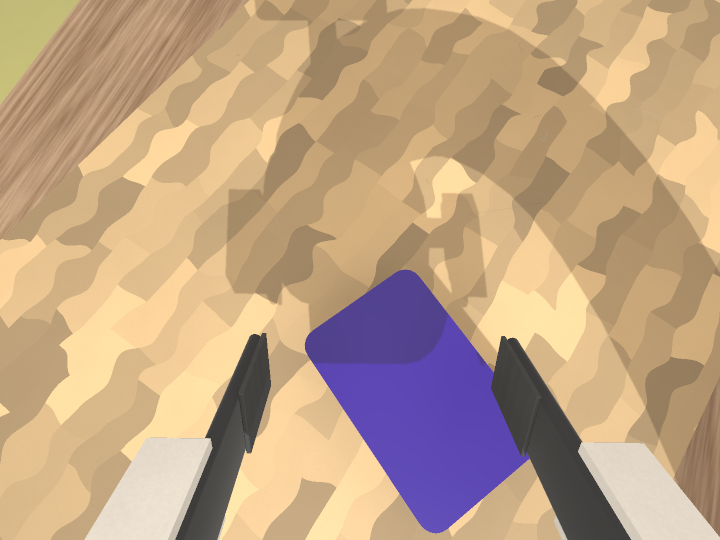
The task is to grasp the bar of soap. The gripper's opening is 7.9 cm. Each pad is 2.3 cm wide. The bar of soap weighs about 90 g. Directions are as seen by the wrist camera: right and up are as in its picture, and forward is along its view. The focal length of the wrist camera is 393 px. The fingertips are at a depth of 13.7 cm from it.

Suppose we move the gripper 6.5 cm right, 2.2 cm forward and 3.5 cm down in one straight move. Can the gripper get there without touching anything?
No

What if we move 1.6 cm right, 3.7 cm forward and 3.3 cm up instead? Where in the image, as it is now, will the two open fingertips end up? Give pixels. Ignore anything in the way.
(325, 265) and (503, 267)

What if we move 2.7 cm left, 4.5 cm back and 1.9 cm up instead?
(108, 323) and (446, 328)

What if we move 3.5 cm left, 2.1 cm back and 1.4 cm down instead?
(132, 423) and (401, 426)

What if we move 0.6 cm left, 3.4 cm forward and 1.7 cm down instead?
(274, 379) and (455, 382)

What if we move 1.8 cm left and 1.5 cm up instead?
(217, 316) and (444, 319)
